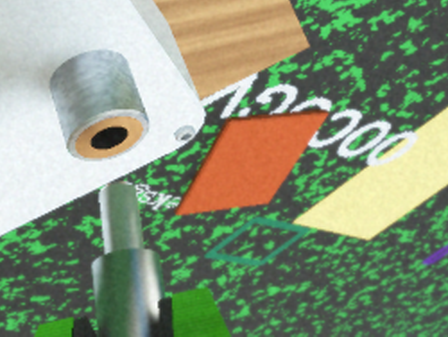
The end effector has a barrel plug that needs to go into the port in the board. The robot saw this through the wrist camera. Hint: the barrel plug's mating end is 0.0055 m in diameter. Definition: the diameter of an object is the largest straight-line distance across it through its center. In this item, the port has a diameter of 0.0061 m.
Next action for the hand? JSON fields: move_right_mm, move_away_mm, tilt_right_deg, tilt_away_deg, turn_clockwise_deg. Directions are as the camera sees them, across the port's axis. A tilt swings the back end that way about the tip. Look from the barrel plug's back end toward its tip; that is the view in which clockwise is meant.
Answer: {"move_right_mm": 1.1, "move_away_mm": 2.7, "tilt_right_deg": 10, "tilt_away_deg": -3, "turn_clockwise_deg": 0}

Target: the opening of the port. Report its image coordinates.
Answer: (109, 137)

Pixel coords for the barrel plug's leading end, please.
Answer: (117, 186)

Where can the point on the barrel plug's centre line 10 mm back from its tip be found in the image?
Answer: (125, 254)

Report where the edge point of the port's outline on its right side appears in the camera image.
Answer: (127, 131)

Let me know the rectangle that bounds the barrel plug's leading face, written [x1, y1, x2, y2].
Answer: [104, 180, 130, 192]

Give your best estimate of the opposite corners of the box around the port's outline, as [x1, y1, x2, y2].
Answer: [90, 125, 128, 149]

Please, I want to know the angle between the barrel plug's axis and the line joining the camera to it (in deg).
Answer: 66 degrees

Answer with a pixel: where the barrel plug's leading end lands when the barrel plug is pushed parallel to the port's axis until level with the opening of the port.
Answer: (99, 131)

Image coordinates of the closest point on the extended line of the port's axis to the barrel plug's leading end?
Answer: (127, 192)

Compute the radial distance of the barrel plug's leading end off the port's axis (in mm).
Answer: 2.9 mm
